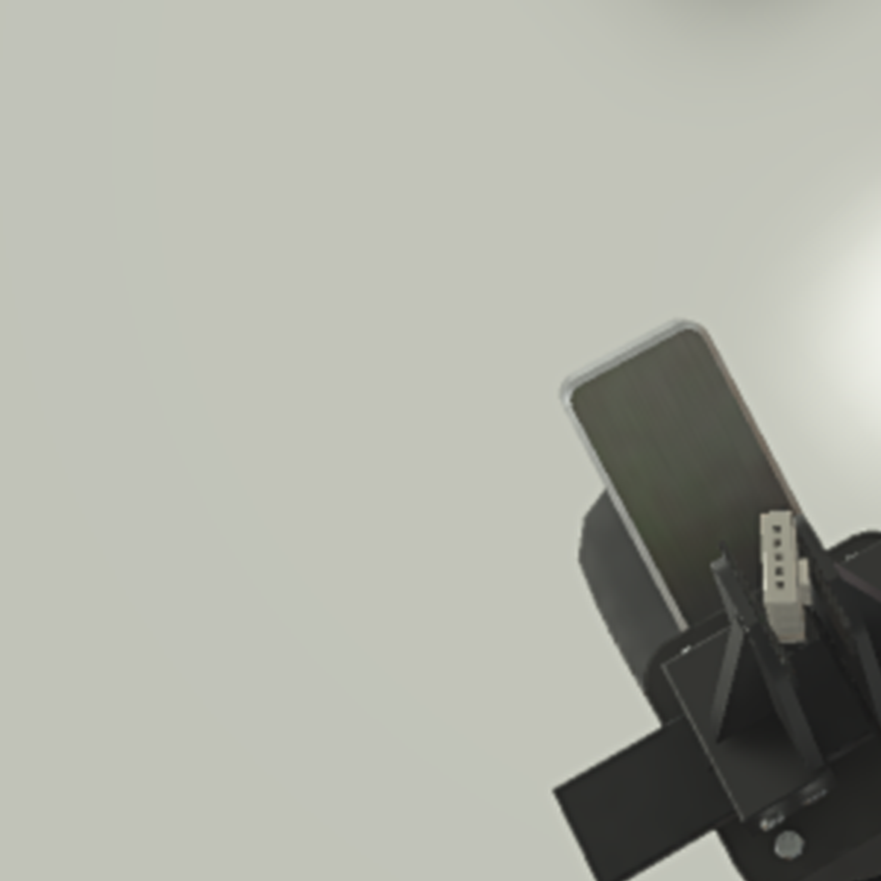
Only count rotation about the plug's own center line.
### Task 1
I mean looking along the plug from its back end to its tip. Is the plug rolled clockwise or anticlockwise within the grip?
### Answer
Anticlockwise
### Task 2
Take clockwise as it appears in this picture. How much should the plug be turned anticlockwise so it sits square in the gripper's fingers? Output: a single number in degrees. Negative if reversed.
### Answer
25
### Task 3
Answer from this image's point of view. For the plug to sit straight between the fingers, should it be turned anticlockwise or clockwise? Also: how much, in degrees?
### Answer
Anticlockwise, 25°
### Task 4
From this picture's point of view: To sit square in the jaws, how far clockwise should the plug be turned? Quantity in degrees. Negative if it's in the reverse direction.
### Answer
-25
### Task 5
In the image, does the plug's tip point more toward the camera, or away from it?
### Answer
Toward
